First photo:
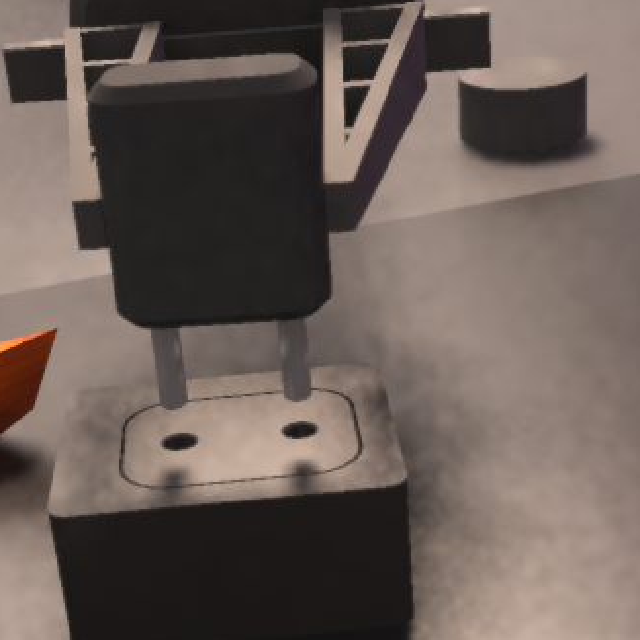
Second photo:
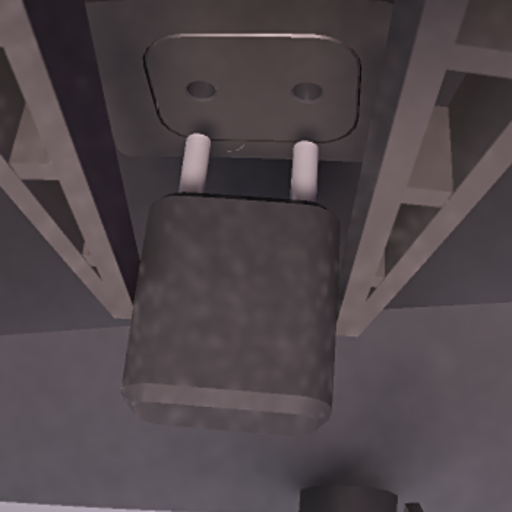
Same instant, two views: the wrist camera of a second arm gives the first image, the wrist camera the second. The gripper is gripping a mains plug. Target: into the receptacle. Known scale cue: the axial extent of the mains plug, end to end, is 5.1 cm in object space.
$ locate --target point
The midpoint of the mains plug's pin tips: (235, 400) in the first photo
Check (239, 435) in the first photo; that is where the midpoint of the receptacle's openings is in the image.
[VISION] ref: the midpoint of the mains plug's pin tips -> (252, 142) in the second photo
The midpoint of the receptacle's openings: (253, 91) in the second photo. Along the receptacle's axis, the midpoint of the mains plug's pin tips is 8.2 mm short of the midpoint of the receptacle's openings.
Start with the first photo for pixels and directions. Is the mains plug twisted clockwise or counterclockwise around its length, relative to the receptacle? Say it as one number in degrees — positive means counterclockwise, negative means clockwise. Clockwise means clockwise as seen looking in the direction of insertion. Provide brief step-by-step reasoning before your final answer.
Across its tip, its midline runs from (160, 405) to (311, 396)
Matched to the receptacle, that would run from (160, 408) to (311, 393)
So it's rolled about 4° clockwise
So: -4

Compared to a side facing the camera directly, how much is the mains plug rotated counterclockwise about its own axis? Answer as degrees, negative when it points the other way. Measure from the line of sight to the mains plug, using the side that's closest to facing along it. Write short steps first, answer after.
Across its tip, its midline runs from (160, 405) to (311, 396)
Square to the camera, that would run from (160, 408) to (311, 392)
So it's rolled about 6° clockwise
So: -6

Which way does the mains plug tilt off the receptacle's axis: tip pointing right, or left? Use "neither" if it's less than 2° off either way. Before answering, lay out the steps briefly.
Tip at (235, 400)
50 mm back along its center line: (201, 75)
If it were straight, that would be at (201, 75)
The difference has a component of 0.0 px right
At about 7.27 px/mm, that's 0.0 / 7.27 = 0.0 mm
Its back end leans asin(0.0 / 50) = 0° that way
So: neither

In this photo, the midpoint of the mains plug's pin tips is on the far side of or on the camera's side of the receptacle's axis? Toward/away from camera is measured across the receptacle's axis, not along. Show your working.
The first photo: tip at (235, 400), receptacle at (239, 435)
The second photo: tip at (252, 142), receptacle at (253, 91)
Let g be the gap along the axis, d the offset away from the first photo's camera, and s the offset to the right in the first photo
s ≈ 0.0 mm
In the first photo it looks 5.4 mm out along the axis: 0.89 g + 0.45 d = 5.4
In the second photo it looks 9.0 mm out along the axis: 0.77 g - 0.63 d - 0.1 s = 9.0
Solving: g = 8.2 mm, d = -4.2 mm
So: Camera's side
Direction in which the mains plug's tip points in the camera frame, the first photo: [0.08, 0.88, 0.46]
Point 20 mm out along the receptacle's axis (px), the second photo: (244, 184)
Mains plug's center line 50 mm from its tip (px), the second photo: (225, 414)
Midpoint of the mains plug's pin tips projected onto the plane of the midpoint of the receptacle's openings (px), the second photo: (255, 106)
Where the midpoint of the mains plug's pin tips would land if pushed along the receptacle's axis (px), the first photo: (240, 448)

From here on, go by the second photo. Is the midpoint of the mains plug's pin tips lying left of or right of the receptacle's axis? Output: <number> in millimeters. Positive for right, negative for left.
0.6

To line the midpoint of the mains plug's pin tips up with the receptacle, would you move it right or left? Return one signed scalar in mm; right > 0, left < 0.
-0.6
